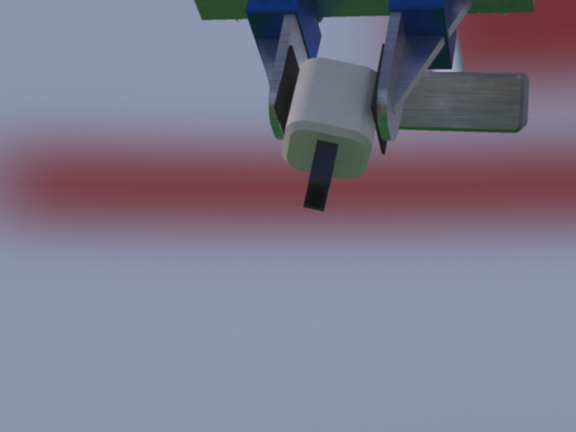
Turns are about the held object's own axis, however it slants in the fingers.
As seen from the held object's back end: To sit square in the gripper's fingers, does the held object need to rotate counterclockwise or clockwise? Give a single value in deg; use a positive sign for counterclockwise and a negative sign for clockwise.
-18.5

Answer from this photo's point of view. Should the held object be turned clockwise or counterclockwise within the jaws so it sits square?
counterclockwise

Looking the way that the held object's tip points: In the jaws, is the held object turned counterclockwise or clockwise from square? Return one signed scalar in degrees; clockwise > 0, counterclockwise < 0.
-18.5

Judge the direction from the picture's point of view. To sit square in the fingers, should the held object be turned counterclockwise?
yes
